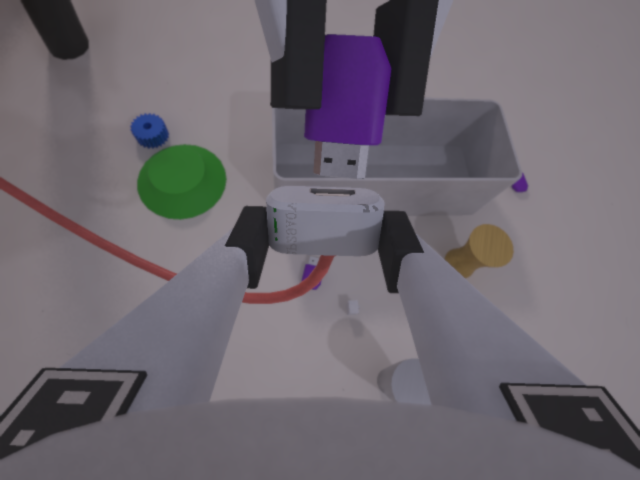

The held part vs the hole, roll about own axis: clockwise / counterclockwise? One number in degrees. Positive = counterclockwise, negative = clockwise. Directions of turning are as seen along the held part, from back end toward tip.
-7

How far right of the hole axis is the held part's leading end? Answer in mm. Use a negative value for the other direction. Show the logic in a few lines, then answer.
Tip at (338, 176), hole at (332, 192)
Gap along the axis ≈ 11.6 mm
Pushed straight in, it lands at (336, 214)
Its miss has a component of 5.1 px right
Scale that way ≈ 3.24 px/mm
Offset = 5.1 / 3.24 = 1.6 mm
Answer: 1.6

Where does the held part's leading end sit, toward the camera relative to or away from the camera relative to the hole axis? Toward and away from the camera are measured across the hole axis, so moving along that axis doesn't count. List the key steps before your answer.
Tip at (338, 176), hole at (332, 192)
Gap along the axis ≈ 11.6 mm
Pushed straight in, it lands at (336, 214)
Its miss has a component of 21.3 px toward the camera
Scale that way ≈ 1.4 px/mm
Offset = 21.3 / 1.4 = 15.2 mm
Answer: Toward

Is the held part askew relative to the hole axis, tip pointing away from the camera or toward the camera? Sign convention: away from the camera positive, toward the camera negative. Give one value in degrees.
-10

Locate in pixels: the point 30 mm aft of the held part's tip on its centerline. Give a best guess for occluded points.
(350, 50)

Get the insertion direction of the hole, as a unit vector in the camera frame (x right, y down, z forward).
[-0.03, 0.85, 0.53]

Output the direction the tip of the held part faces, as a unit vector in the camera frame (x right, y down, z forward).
[-0.07, 0.93, 0.37]

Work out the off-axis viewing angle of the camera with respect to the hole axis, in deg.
66°

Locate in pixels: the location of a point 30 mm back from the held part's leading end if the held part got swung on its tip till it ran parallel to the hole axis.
(346, 48)
